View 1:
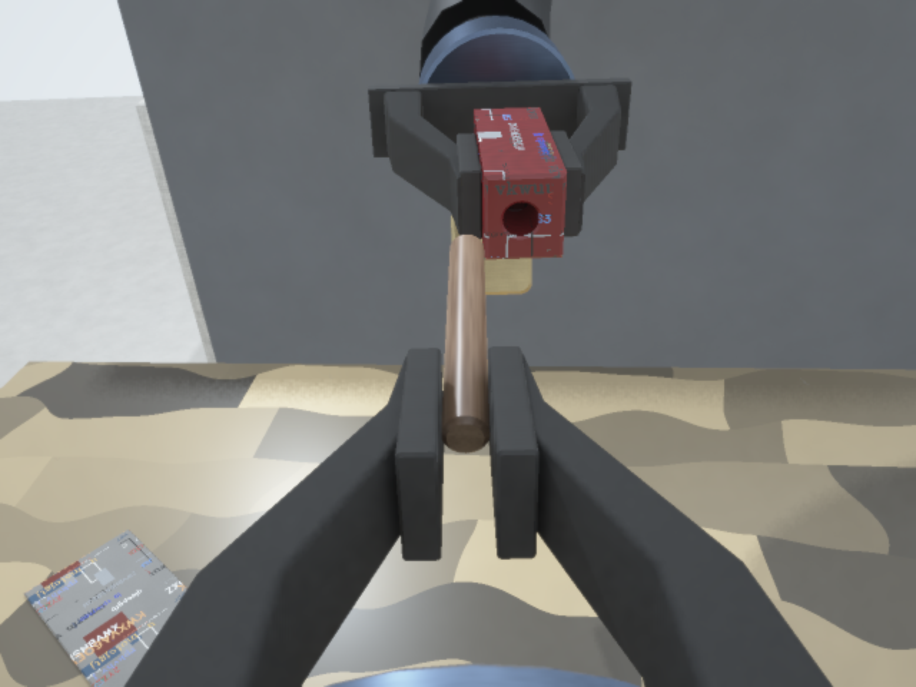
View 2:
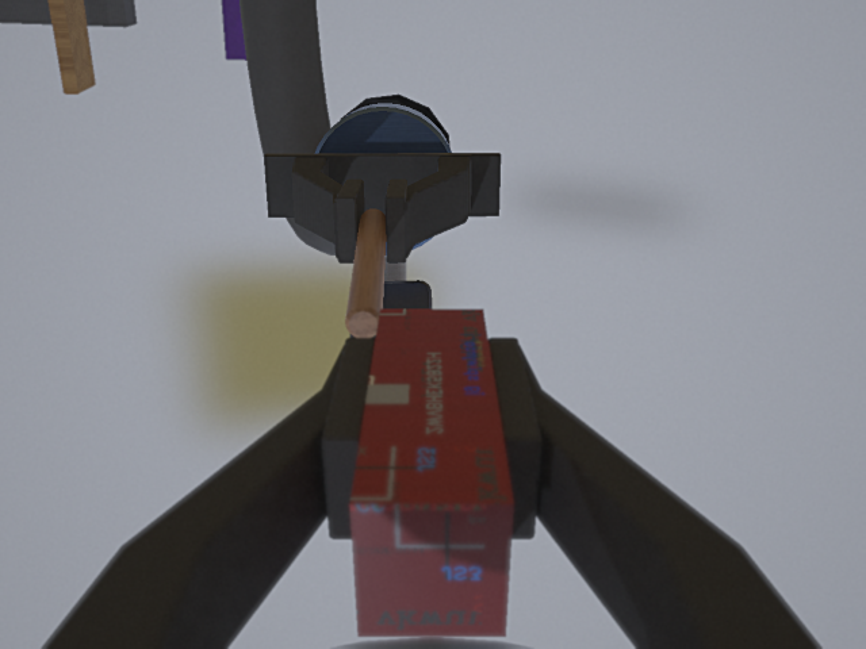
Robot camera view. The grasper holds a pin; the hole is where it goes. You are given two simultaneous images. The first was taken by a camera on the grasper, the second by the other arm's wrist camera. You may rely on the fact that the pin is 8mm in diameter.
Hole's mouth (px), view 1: [521, 220]
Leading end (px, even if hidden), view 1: [466, 248]
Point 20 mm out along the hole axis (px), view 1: [529, 255]
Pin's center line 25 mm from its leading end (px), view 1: [466, 302]
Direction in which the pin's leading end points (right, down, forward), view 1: [0.01, -0.55, 0.84]
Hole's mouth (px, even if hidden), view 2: [427, 356]
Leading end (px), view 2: [363, 324]
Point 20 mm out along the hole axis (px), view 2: [427, 314]
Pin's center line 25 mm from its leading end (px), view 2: [367, 278]
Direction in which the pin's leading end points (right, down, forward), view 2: [0.04, 0.45, -0.89]
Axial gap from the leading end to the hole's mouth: 12.2 mm
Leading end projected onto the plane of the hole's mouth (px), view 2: [358, 350]
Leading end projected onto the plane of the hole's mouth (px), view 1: [465, 227]
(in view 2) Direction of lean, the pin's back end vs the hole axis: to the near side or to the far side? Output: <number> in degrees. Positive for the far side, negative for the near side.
-1.3
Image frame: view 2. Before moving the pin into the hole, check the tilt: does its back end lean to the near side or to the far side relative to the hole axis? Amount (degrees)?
1.3° to the near side
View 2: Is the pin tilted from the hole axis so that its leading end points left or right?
Right
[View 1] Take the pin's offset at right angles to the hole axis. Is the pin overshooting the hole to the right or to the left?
left
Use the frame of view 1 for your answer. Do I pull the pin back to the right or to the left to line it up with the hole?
right
